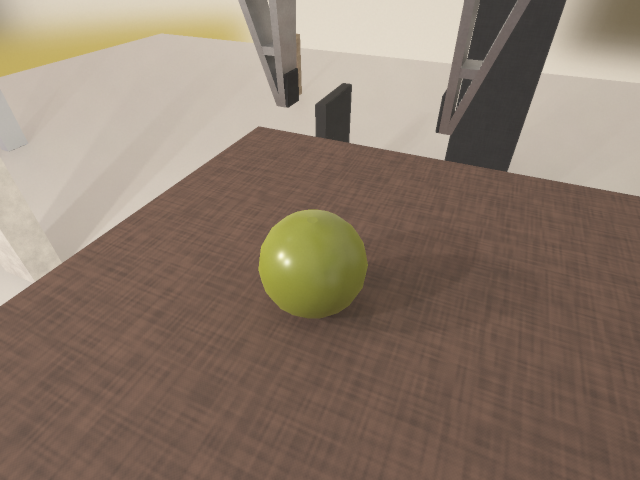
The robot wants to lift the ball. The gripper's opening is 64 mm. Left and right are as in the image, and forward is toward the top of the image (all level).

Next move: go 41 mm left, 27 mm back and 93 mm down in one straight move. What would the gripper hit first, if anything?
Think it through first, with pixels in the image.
Path of the gripper's tip: (361, 115) to (275, 309)
Height above the table: 115 mm to 22 mm
Nothing is in the way.
Answer: Nothing
